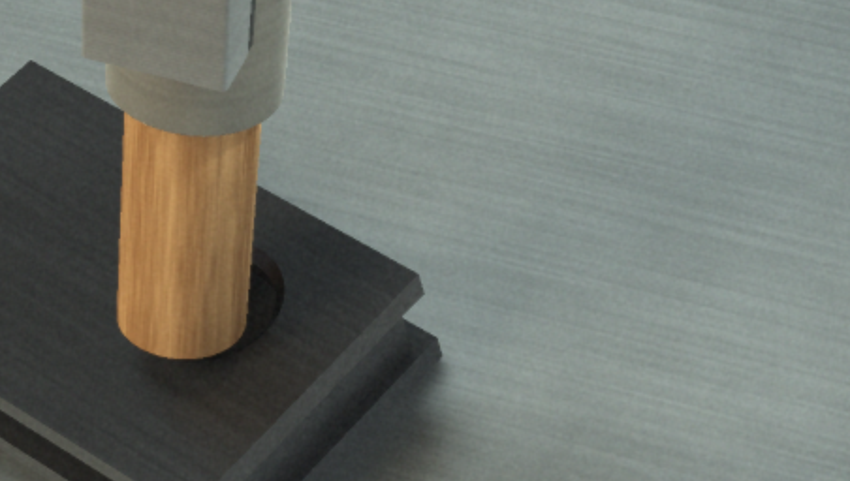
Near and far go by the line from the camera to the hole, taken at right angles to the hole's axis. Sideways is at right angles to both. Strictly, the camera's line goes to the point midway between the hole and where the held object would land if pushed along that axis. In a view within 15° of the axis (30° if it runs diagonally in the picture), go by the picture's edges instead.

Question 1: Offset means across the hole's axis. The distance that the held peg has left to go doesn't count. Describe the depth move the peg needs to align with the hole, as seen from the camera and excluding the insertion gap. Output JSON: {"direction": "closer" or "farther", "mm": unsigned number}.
{"direction": "farther", "mm": 4.1}
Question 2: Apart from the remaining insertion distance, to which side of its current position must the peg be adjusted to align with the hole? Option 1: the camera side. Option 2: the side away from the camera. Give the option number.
2
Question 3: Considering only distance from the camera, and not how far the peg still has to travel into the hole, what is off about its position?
It is too close to the camera
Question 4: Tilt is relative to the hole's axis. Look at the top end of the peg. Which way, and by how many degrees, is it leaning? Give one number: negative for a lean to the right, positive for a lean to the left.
-19.1°
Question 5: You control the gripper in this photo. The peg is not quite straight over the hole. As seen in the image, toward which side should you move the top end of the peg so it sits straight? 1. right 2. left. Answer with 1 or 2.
2
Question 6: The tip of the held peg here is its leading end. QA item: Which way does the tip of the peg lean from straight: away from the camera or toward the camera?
The tip leans 6.0° toward the camera.
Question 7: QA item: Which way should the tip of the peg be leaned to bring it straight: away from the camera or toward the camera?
The tip should be leaned 6.0° away from the camera.
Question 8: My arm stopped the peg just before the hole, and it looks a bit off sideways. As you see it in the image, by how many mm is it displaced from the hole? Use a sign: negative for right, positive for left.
+4.4 mm
